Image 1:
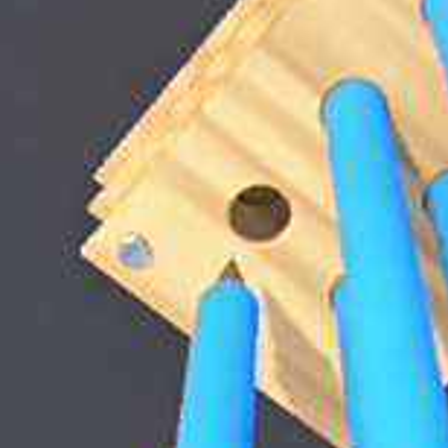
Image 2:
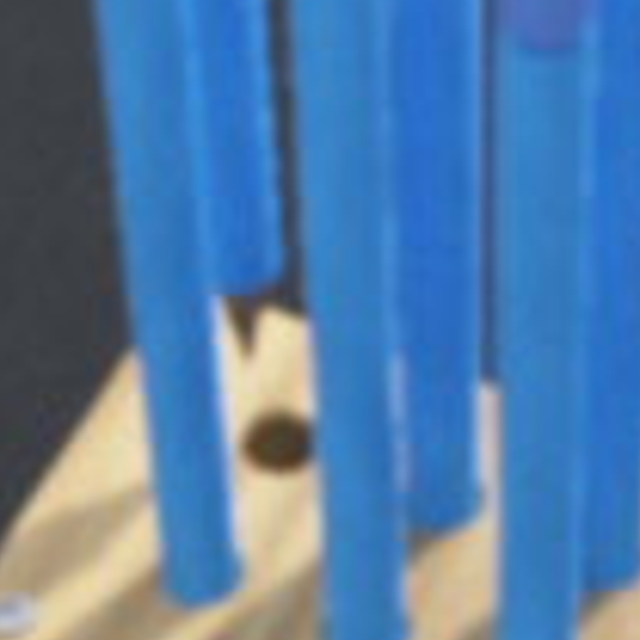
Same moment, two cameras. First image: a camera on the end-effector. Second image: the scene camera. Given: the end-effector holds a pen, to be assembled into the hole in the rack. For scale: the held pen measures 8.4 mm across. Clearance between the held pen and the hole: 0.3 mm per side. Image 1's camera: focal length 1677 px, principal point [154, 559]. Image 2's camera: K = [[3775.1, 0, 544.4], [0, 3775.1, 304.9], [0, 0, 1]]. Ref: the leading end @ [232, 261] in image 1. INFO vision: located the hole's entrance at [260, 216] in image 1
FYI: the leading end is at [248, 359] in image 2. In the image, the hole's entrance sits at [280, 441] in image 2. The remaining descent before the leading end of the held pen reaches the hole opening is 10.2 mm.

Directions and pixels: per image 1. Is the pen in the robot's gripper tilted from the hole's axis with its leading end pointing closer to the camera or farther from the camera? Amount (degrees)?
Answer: 0°
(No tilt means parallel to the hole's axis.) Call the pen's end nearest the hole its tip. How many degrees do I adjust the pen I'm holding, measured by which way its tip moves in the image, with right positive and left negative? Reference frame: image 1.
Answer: -2°
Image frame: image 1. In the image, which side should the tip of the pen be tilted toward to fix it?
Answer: Left
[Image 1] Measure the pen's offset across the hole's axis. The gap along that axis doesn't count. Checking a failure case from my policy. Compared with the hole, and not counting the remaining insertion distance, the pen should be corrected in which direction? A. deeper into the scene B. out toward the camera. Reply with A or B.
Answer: B
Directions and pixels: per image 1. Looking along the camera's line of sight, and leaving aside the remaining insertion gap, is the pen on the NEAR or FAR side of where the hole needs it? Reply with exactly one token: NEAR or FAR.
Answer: FAR
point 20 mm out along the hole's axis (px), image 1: [262, 277]
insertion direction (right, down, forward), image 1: [0.04, -0.56, 0.82]
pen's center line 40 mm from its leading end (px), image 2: [226, 94]
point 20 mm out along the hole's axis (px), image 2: [272, 323]
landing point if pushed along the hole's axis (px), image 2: [252, 418]
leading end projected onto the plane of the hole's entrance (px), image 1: [232, 231]
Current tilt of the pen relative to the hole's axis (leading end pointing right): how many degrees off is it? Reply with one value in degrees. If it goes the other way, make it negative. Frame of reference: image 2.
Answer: 0
